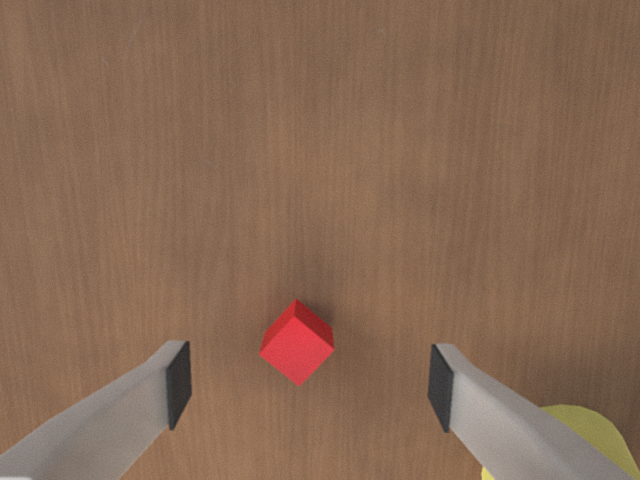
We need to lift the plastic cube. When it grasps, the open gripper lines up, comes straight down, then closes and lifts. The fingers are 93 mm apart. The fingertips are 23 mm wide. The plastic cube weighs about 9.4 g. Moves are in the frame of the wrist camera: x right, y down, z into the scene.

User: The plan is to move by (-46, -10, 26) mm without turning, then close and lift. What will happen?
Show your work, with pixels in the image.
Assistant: Open fingertips: (106, 327) and (313, 330)
Their height above the table: 1 mm
Way in: a finger hits the plastic cube at (317, 335).
Answer: A finger hits the plastic cube on the way in.
